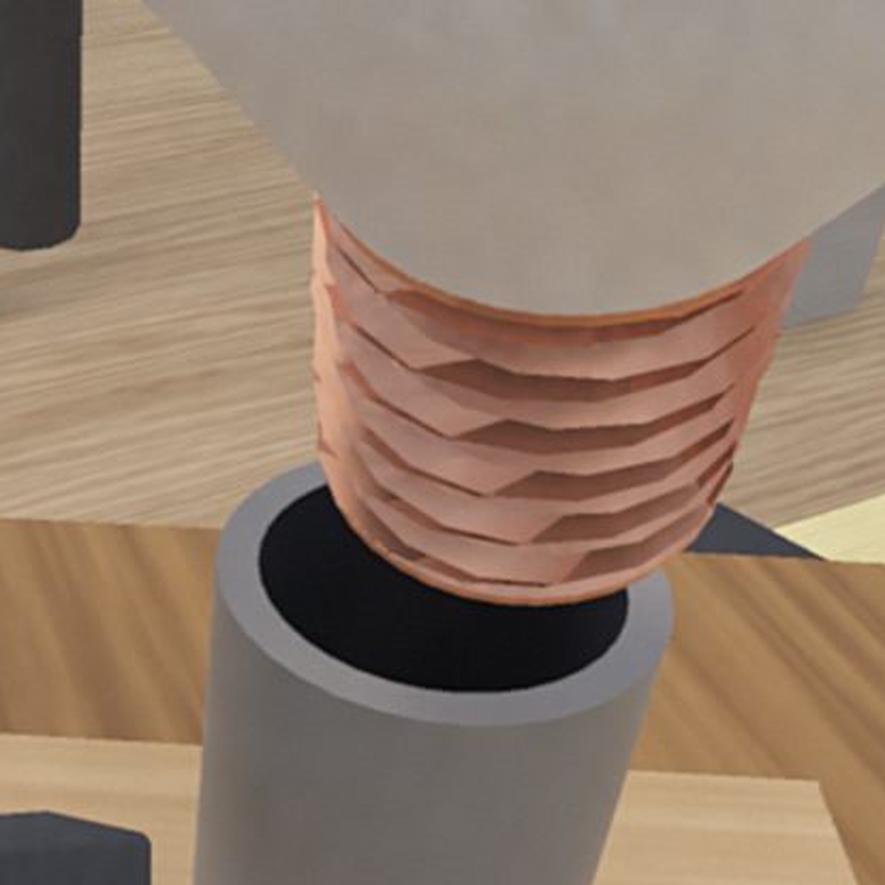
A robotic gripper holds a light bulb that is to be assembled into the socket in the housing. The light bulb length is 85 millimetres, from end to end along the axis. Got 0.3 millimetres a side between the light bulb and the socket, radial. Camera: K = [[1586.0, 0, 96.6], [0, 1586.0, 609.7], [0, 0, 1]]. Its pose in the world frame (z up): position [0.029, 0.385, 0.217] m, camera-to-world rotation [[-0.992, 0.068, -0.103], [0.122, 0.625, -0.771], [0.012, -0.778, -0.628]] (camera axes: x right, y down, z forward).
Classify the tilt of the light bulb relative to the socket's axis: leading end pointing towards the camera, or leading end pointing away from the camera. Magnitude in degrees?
19 deg away
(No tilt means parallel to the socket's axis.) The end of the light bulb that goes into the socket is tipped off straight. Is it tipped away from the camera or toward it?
away
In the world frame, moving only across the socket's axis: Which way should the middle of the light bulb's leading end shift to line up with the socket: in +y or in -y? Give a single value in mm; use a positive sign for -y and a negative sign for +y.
+6.0
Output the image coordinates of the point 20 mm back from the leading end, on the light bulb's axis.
[553, 212]
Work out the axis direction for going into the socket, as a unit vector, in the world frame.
[0.00, 0.00, -1.00]
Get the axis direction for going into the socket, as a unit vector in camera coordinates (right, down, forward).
[-0.01, 0.78, 0.63]
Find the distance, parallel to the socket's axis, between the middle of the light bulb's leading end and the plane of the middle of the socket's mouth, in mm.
14.6 mm
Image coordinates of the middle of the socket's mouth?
[440, 571]
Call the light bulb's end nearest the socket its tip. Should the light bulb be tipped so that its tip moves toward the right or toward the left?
Its tip should move toward the left.
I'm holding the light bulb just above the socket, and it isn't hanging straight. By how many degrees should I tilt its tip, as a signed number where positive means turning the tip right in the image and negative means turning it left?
-2°
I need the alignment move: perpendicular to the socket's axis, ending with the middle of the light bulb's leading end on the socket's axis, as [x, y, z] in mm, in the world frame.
[1.1, -6.0, 0.0]
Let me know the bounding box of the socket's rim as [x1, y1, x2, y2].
[259, 469, 628, 694]
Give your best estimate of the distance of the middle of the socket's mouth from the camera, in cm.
11.8 cm
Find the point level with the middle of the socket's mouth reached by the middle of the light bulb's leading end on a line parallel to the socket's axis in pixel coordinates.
[481, 623]
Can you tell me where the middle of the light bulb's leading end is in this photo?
[518, 447]
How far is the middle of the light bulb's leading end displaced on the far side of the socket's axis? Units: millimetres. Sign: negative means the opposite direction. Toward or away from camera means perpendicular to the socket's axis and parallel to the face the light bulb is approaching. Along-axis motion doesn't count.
-5.1
